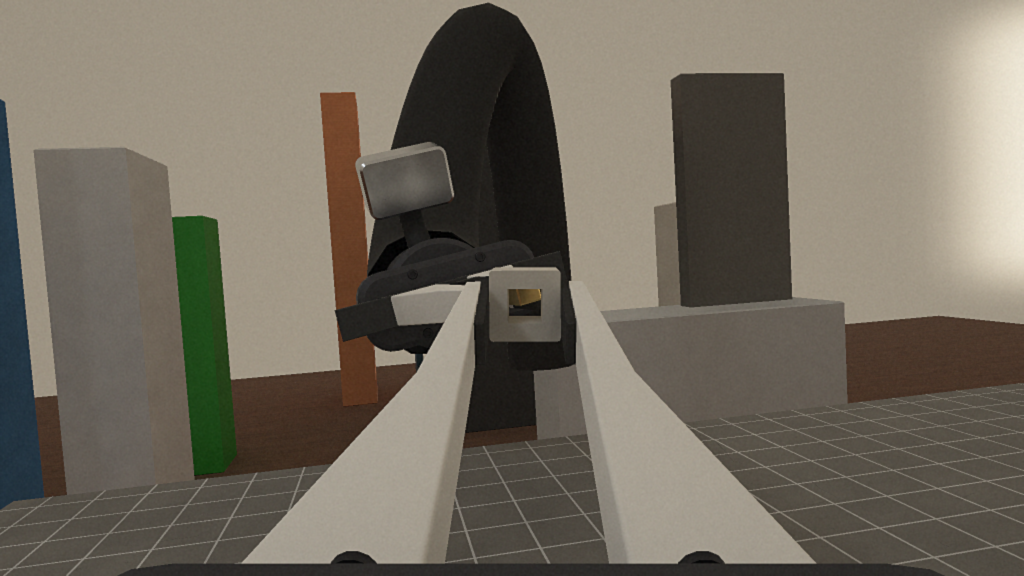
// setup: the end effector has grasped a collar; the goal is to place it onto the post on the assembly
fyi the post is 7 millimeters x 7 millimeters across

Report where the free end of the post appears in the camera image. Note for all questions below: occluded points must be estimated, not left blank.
[528, 291]
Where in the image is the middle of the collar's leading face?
[524, 300]
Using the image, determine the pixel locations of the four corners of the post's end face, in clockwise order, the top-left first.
[516, 283], [535, 278], [540, 298], [521, 303]
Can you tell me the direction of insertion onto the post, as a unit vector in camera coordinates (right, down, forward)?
[-0.26, 0.00, 0.97]
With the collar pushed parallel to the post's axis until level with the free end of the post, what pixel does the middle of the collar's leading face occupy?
[519, 299]
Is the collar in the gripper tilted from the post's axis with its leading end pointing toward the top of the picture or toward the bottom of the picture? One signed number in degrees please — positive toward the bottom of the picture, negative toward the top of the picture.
-5
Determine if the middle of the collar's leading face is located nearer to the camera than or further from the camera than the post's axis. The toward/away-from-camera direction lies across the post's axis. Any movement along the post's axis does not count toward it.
nearer
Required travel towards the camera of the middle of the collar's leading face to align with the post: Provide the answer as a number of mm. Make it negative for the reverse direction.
-2.7
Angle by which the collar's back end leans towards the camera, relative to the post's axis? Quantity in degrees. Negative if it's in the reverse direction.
16
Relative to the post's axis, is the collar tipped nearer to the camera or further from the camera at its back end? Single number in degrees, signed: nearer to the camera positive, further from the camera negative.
16
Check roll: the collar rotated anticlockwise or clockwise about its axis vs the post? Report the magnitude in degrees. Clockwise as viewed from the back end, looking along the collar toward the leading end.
14 degrees clockwise
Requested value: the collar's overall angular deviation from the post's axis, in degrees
17
